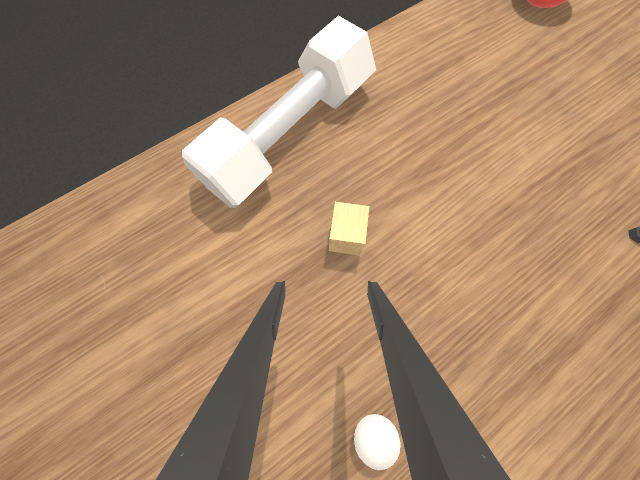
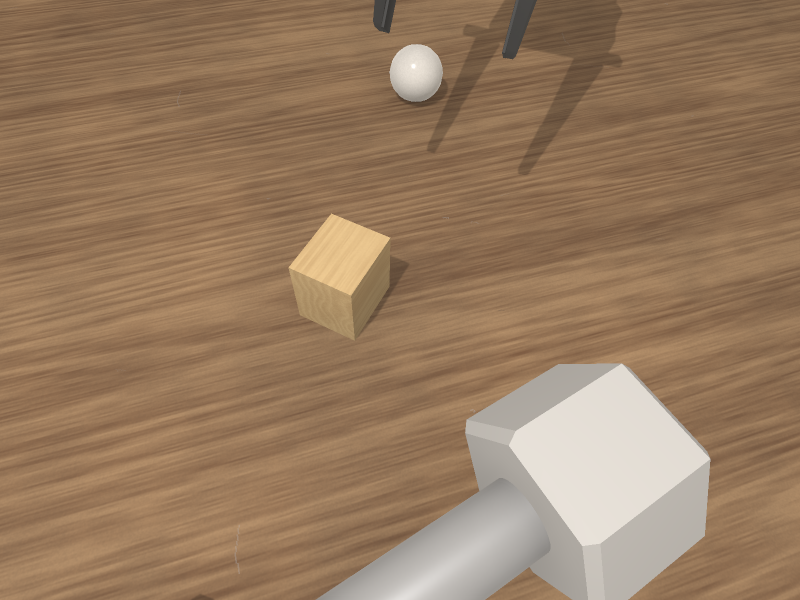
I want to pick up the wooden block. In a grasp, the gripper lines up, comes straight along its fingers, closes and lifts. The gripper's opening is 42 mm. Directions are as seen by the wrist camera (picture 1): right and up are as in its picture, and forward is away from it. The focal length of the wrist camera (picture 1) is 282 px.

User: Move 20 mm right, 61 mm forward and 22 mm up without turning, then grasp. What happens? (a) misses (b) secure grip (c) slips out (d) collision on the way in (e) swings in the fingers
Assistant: a

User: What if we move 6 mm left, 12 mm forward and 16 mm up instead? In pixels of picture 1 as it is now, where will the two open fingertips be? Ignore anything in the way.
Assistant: [277, 255] and [353, 255]

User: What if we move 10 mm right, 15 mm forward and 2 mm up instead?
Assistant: [306, 280] and [381, 280]

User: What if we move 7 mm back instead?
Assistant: [283, 290] and [369, 290]

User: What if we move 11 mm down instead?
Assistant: [285, 309] and [367, 309]

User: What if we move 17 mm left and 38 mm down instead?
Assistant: [252, 362] and [334, 362]

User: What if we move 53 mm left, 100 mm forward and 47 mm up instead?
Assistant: [238, 214] and [286, 213]

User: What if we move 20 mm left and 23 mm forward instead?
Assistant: [255, 281] and [326, 281]

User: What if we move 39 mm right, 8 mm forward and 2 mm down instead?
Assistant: [358, 289] and [436, 289]
